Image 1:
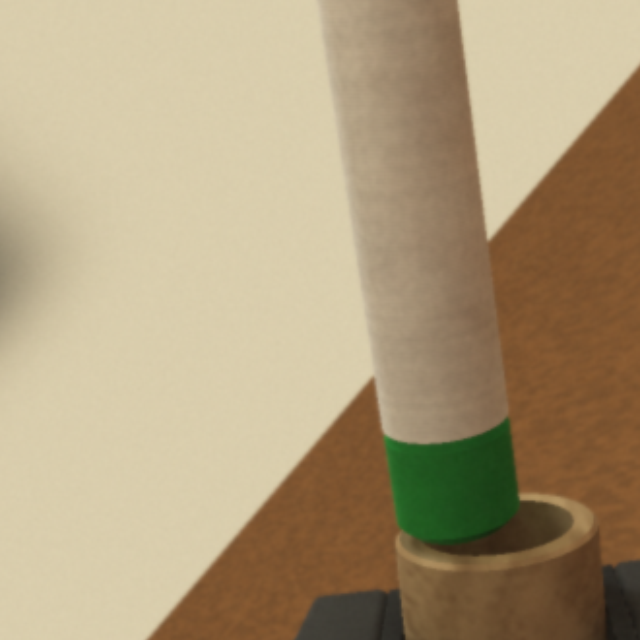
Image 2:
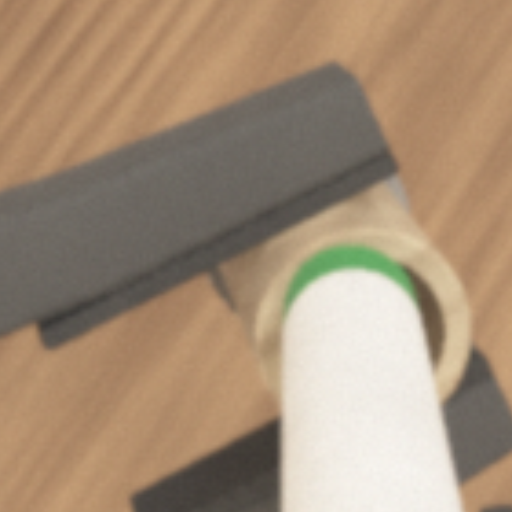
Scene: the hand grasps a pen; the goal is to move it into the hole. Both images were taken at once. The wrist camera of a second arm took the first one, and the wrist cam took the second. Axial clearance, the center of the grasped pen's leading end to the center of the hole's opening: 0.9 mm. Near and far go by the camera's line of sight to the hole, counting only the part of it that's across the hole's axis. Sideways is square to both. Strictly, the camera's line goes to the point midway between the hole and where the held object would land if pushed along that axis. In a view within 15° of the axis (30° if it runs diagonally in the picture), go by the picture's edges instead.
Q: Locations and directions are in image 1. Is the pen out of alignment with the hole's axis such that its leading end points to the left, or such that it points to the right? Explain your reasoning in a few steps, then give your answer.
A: Leading end at (460, 520)
30 mm back along its center line: (412, 178)
If it were straight, that would be at (426, 172)
The difference has a component of 14.1 px to the left
At about 12.54 px/mm, that's 14.1 / 12.54 = 1.1 mm
Its back end leans asin(1.1 / 30) = 2° that way, so its leading end points to the right
=> right

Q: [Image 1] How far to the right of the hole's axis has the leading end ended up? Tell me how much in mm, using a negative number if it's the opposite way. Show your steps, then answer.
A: Leading end at (460, 520), hole at (497, 526)
Gap along the axis ≈ 0.9 mm
Pushed straight in, it lands at (461, 530)
Its miss has a component of 36.5 px to the left
Scale that way ≈ 11.7 px/mm
Offset = 36.5 / 11.7 = 3.1 mm
=> -3.1

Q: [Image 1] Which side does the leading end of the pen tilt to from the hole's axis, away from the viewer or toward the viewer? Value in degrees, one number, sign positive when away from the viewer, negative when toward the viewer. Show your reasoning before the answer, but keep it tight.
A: If it were straight, the pen would be seen about 70° from end-on
It's seen about 64° from end-on
Its back end leans 70 - 64 = 6° toward the viewer, so its leading end points away from the viewer
=> +6

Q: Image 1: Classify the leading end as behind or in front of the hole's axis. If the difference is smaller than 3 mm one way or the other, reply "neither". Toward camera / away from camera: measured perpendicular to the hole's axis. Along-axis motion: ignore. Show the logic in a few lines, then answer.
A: Image 1: leading end at (460, 520), hole at (497, 526)
Image 2: leading end at (349, 306), hole at (364, 337)
Let g be the gap along the axis, d the offset away from image 1's camera, and s the offset to the right in image 1
s ≈ -3.1 mm
In image 1 it looks 0.8 mm out along the axis: 0.94 g + 0.34 d + 0.01 s = 0.8
In image 2 it looks 0.1 mm across the axis (right is positive): 1.0 d - 0.05 s = 0.1
Solving: g = 0.9 mm, d = -0.1 mm
=> neither
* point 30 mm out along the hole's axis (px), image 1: (466, 179)
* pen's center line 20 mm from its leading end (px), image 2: (357, 379)
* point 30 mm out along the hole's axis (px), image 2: (428, 450)
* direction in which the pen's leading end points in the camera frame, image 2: [-0.11, -0.10, 0.99]
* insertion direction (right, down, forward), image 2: [-0.22, -0.09, 0.97]
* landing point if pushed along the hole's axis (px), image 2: (347, 303)
